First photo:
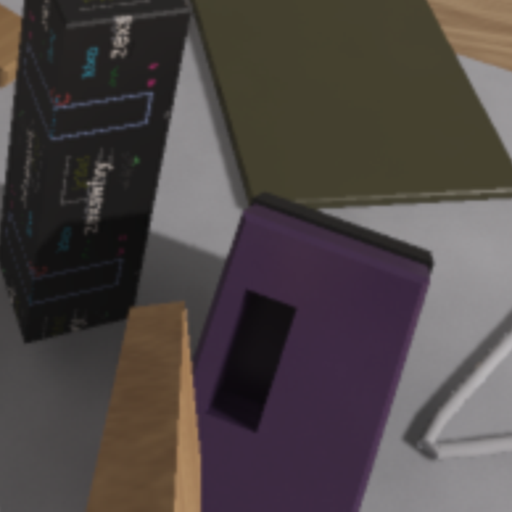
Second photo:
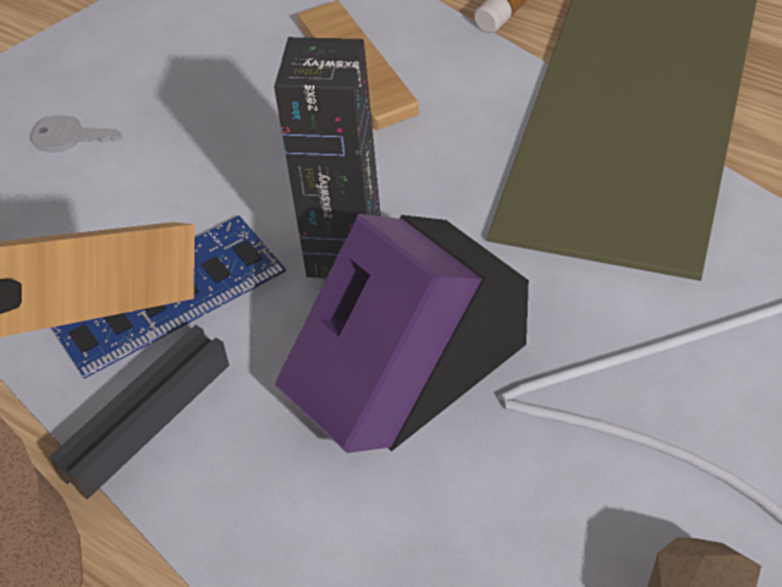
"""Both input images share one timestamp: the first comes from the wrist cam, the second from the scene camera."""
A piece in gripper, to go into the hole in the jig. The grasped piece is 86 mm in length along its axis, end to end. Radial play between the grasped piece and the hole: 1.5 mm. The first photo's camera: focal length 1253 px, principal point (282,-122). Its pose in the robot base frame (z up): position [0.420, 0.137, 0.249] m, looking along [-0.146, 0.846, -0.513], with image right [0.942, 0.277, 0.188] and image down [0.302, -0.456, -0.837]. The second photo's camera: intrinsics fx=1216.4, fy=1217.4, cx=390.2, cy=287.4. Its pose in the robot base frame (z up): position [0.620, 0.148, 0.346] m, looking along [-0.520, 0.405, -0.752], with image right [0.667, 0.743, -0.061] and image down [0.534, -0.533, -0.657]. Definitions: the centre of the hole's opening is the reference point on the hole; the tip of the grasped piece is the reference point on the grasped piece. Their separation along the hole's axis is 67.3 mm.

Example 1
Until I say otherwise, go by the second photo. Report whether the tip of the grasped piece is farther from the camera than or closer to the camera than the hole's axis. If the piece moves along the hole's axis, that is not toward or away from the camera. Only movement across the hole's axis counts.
farther
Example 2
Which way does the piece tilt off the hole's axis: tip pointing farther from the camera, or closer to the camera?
farther
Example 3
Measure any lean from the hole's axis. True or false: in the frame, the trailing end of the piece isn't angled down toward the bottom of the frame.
False
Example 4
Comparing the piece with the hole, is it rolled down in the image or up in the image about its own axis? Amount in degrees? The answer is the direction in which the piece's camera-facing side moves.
25° up
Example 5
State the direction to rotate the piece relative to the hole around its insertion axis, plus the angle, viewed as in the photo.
clockwise, 25°
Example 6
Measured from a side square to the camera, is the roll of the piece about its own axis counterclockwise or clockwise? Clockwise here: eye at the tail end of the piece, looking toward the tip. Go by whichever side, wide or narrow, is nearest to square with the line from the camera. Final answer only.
clockwise
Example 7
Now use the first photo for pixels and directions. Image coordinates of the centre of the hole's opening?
(251,360)
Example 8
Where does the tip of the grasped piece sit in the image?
(165,378)
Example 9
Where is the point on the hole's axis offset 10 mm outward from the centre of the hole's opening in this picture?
(244,369)
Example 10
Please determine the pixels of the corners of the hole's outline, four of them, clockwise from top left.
(245,288), (297,307), (256,433), (204,413)
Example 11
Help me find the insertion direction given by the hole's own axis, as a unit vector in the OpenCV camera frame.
[0.09, 0.20, 0.98]
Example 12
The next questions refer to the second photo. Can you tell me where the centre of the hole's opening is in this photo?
(344,297)
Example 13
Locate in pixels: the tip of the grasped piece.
(186,259)
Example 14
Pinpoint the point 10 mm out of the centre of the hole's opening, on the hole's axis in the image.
(324,297)
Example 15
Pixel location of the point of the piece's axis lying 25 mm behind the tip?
(125,269)
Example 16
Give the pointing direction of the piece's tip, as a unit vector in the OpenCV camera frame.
[0.50, -0.12, 0.86]
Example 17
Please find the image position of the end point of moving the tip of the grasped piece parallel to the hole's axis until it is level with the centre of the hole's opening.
(339,268)
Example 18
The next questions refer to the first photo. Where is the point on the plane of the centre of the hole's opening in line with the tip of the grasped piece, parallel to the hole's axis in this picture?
(228,311)
